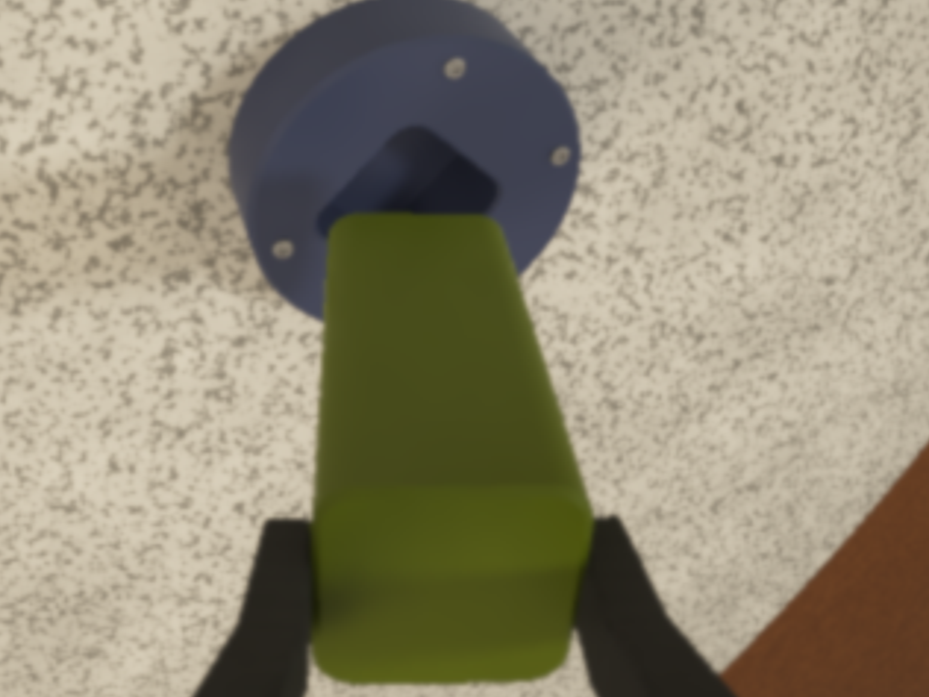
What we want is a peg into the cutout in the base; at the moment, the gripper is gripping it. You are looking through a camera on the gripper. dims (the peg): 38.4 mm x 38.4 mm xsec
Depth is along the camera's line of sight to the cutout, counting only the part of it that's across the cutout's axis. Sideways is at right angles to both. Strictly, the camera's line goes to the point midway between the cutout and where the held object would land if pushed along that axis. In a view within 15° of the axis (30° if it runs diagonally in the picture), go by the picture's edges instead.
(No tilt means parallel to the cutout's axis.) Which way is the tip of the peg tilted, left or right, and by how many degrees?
Right, 8.4 degrees

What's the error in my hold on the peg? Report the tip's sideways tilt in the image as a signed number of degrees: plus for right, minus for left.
8.4°

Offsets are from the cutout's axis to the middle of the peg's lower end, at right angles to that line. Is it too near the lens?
Yes

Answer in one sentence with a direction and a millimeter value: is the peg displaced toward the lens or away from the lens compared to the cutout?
It is displaced 11.6 mm toward the lens.

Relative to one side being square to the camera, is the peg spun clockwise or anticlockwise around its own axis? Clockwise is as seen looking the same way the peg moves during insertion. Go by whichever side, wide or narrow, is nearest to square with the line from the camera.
clockwise

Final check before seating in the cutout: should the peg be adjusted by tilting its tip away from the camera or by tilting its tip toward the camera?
It should be adjusted by tilting its tip 19.5° toward the camera.

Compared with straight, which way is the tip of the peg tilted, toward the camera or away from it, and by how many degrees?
Away from the camera, 19.5°
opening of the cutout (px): (410, 210)
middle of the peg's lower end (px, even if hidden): (414, 292)
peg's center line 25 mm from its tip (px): (420, 346)
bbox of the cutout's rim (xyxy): [307, 119, 508, 291]
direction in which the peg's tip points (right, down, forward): [0.01, -0.31, 0.95]
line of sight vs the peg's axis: 25.9°
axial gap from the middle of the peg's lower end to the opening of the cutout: 39.6 mm
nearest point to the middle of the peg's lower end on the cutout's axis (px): (464, 306)
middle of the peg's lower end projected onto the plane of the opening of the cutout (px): (364, 195)
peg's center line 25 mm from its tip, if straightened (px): (452, 366)
